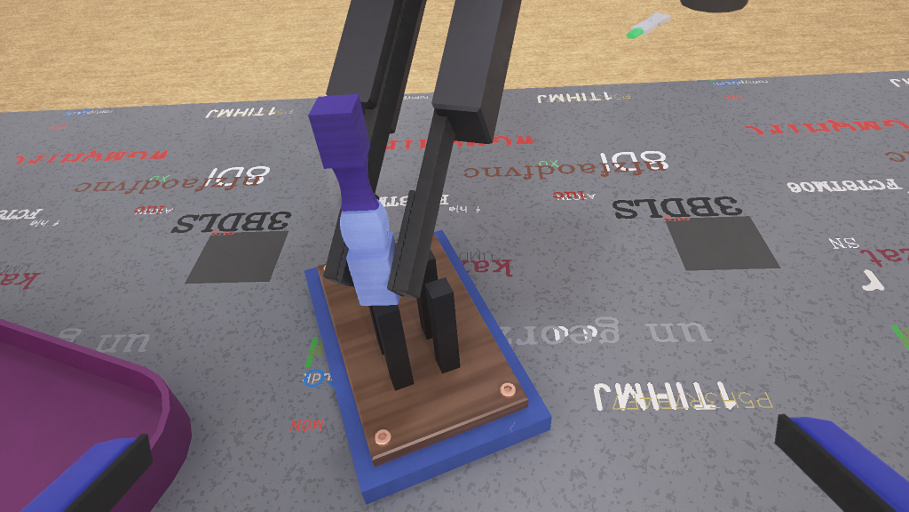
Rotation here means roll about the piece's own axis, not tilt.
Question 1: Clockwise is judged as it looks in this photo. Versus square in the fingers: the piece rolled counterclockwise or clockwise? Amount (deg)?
Counterclockwise, 14 deg
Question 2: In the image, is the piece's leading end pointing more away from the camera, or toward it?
Away
